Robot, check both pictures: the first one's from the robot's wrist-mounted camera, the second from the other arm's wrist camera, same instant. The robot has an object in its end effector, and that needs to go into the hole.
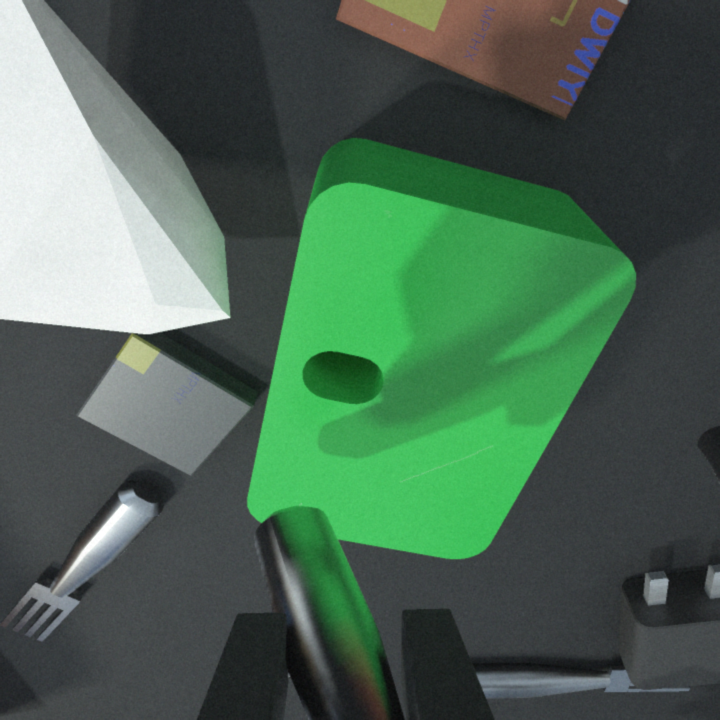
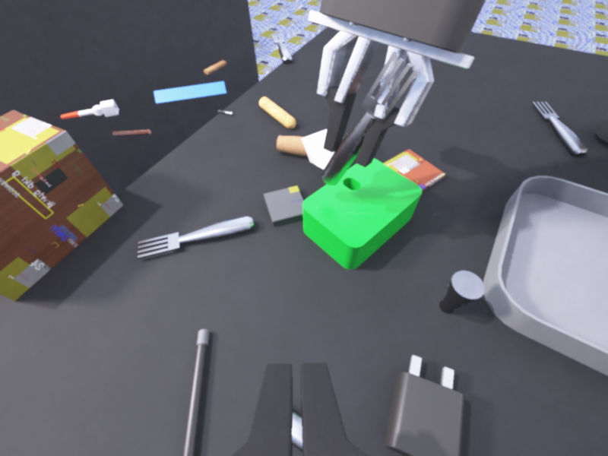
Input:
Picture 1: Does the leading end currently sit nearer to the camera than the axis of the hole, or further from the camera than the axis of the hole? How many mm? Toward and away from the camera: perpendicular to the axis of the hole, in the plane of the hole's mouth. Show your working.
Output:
Picture 1: leading end at [287, 519], hole at [343, 378]
Picture 2: leading end at [327, 181], hole at [351, 183]
Let g be the gap along the axis, d the offset away from picture 1's camera, and s the offset to the right in picture 1
s ≈ -8.7 mm
In picture 1 it looks 32.4 mm out along the axis: 0.58 g + 0.82 d + 0.05 s = 32.4
In picture 2 it looks -0.2 mm out along the axis: 0.71 g - 0.61 d - 0.34 s = -0.2
Solving: g = 18.6 mm, d = 26.9 mm
Answer: 26.9 mm further
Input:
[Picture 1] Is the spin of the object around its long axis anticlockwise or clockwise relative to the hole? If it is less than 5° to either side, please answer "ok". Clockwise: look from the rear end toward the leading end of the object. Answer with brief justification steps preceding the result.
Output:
Across its leading end, its midline runs from [265, 525] to [309, 514]
Matched to the hole, that would run from [265, 521] to [309, 518]
So it's rolled about 15° anticlockwise
Answer: Anticlockwise
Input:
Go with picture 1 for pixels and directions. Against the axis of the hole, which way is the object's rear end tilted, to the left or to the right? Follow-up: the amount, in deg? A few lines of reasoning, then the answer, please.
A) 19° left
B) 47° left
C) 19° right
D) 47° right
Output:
Leading end at [287, 519]
30 mm back along its center line: [326, 627]
If it were straight, that would be at [268, 650]
The difference has a component of 54.8 px to the right
At about 5.57 px/mm, that's 54.8 / 5.57 = 9.8 mm
Its rear end leans asin(9.8 / 30) = 19° that way, so its leading end points to the left
Answer: C
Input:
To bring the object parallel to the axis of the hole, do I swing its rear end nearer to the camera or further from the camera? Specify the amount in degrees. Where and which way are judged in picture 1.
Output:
11° further
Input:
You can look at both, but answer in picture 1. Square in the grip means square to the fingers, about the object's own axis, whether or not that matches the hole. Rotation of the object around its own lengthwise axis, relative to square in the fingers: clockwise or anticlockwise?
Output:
Anticlockwise
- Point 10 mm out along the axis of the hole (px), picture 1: [341, 405]
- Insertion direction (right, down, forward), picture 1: [0.01, -0.55, 0.84]
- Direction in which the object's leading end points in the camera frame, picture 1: [-0.34, -0.40, 0.85]
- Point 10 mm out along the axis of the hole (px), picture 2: [352, 176]
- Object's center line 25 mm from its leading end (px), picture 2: [340, 161]
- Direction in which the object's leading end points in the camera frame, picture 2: [-0.35, 0.48, 0.80]
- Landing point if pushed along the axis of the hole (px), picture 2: [326, 195]
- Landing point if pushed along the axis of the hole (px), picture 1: [296, 461]
